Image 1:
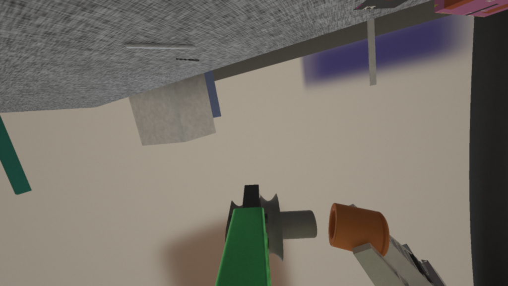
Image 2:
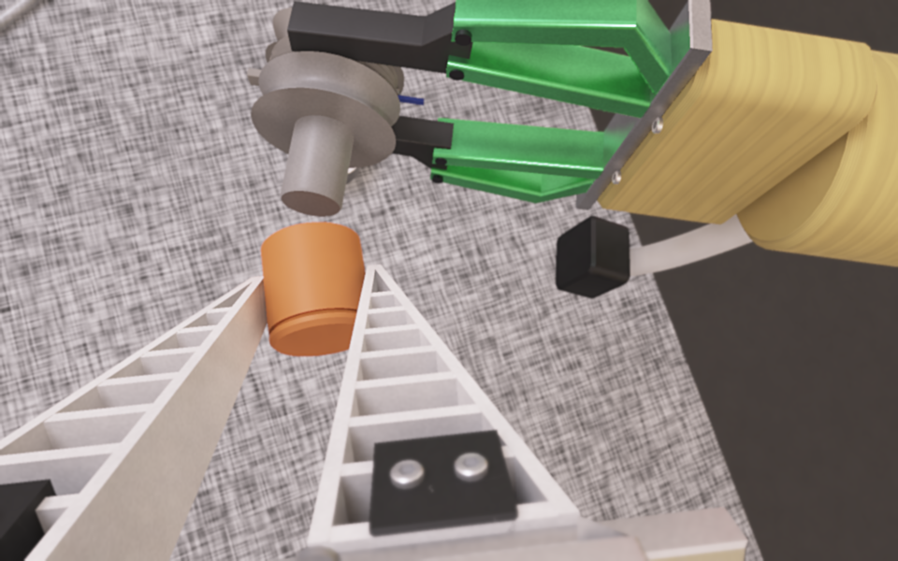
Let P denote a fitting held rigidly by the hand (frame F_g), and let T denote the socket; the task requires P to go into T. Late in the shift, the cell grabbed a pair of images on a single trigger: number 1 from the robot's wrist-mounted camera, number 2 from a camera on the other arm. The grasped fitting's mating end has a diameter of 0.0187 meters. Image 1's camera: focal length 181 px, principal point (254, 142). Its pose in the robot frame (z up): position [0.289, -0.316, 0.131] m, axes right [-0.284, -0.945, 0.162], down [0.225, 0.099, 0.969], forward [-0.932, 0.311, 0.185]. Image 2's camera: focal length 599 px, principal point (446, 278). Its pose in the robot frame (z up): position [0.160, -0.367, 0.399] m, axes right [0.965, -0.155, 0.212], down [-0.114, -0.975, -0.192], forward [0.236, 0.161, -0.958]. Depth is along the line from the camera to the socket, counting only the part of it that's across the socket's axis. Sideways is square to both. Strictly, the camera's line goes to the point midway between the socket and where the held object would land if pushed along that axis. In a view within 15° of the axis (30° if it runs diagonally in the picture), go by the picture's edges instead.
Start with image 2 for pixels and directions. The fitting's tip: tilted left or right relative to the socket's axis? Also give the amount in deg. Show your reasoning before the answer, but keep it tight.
Tip at (310, 204)
50 mm back along its center line: (336, 67)
If it were straight, that would be at (293, 77)
The difference has a component of 43.0 px right
At about 3.05 px/mm, that's 43.0 / 3.05 = 14.1 mm
Its back end leans asin(14.1 / 50) = 16° that way, so its tip points left
So: Left, 16 deg
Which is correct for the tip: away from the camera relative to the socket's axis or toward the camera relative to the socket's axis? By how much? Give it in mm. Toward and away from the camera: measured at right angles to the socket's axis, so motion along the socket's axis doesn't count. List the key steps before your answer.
Image 2: tip at (310, 204), socket at (311, 245)
Image 1: tip at (313, 223), socket at (332, 223)
Let g be the gap along the axis, d the offset away from image 2's camera, and s the offset to the right in image 2
s ≈ 1.5 mm
In image 2 it looks 12.6 mm out along the axis: 0.89 g - 0.46 d = 12.6
In image 1 it looks 3.0 mm across the axis (down is positive): -0.81 d + 0.59 s = 3.0
Solving: g = 12.8 mm, d = -2.6 mm
So: Toward, 2.6 mm
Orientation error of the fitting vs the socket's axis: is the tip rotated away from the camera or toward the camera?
Away
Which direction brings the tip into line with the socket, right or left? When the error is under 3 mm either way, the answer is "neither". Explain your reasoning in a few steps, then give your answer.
Tip at (310, 204), socket at (311, 245)
Gap along the axis ≈ 12.8 mm
Pushed straight in, it lands at (315, 241)
Its miss has a component of 5.0 px right
Scale that way ≈ 3.43 px/mm
Offset = 5.0 / 3.43 = 1.5 mm
So: neither
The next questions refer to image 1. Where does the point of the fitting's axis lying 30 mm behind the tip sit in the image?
(272, 225)
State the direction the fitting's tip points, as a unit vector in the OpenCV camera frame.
[1.00, -0.06, -0.02]
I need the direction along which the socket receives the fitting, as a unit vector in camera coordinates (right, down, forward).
[0.96, 0.13, -0.26]
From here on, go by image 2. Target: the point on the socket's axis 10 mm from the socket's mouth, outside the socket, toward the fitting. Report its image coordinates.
(307, 217)
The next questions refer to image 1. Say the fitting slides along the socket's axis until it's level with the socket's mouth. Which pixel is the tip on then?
(331, 227)
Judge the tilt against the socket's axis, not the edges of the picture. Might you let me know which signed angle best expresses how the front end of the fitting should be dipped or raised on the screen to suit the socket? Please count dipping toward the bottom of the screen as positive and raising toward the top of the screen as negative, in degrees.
+15°
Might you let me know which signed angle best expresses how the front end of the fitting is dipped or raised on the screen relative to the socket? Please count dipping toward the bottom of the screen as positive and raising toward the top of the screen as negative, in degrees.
-15°
